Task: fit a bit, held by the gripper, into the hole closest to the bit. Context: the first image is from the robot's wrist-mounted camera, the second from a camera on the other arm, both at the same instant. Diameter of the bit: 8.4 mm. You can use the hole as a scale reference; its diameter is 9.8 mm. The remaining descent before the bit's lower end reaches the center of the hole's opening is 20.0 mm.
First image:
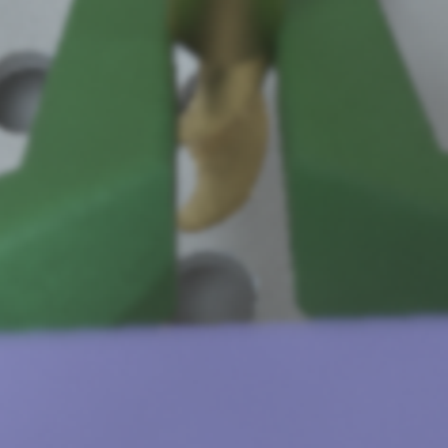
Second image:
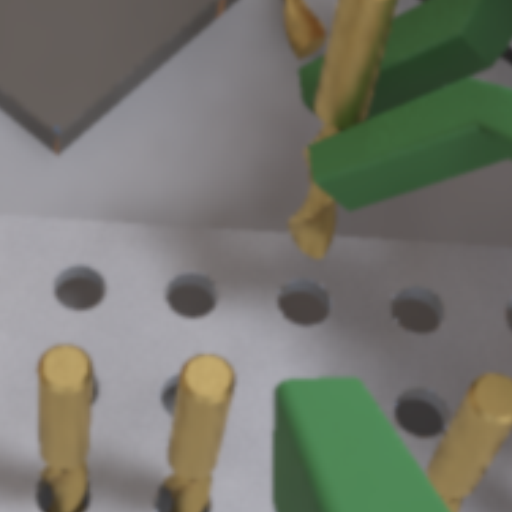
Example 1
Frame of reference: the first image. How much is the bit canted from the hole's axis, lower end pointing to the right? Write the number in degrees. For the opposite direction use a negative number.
-2
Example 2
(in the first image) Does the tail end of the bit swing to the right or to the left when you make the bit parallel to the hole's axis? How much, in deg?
left, 2 deg
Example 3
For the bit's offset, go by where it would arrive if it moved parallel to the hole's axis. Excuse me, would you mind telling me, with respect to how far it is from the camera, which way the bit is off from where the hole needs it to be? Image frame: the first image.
Too far from the camera
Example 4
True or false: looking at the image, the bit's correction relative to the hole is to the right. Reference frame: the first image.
False
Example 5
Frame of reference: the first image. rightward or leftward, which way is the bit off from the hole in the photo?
rightward
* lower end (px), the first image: (214, 204)
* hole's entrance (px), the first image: (208, 296)
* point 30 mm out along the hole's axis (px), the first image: (199, 188)
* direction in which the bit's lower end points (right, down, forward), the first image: [-0.01, 0.49, 0.87]
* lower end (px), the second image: (307, 242)
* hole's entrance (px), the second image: (304, 302)
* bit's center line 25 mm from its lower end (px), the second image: (328, 158)
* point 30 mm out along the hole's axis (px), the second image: (329, 218)
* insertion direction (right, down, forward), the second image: [0.01, 0.46, 0.89]
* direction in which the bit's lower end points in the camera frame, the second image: [0.01, 0.49, 0.87]
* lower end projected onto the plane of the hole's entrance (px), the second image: (292, 296)
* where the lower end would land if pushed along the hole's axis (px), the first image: (219, 274)
